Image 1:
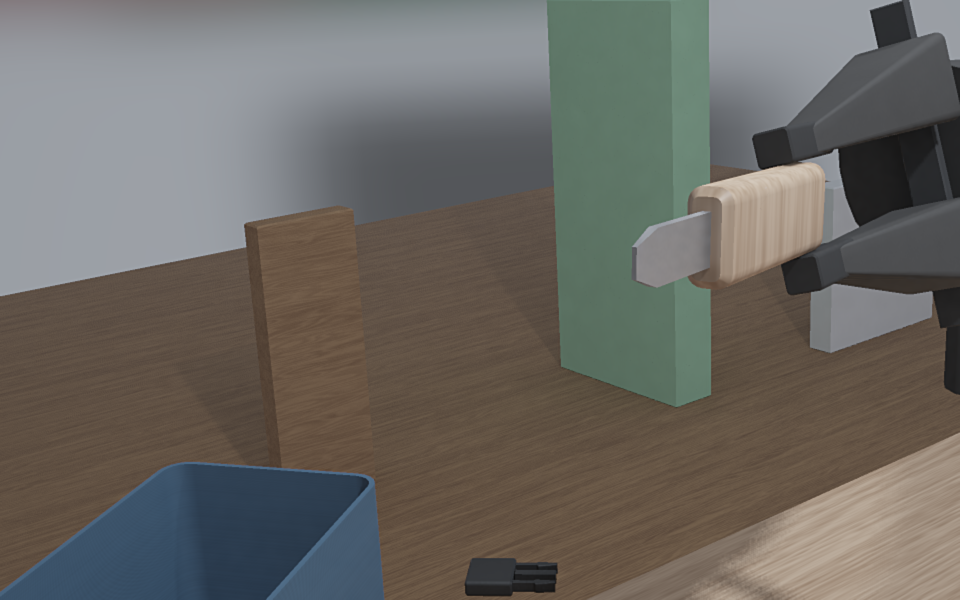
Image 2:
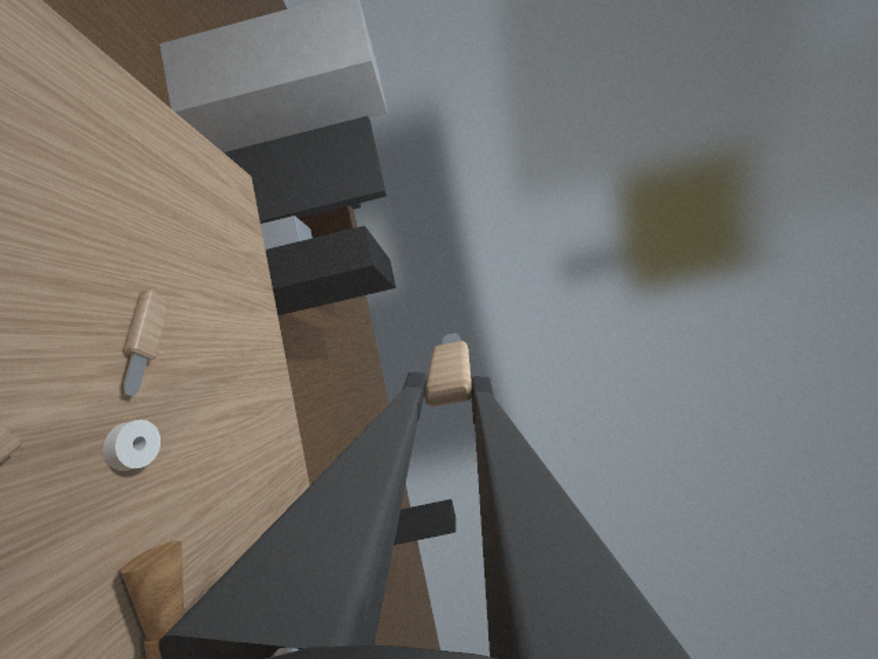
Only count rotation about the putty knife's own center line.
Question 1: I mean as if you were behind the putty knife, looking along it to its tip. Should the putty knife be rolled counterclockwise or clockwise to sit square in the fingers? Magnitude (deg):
16° clockwise

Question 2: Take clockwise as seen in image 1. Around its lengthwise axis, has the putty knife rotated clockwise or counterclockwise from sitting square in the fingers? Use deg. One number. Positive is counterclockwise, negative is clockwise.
-16

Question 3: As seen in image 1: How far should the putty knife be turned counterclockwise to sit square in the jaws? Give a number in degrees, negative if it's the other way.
+16

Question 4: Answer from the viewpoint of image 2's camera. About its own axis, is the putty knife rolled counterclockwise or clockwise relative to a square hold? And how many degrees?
16° counterclockwise
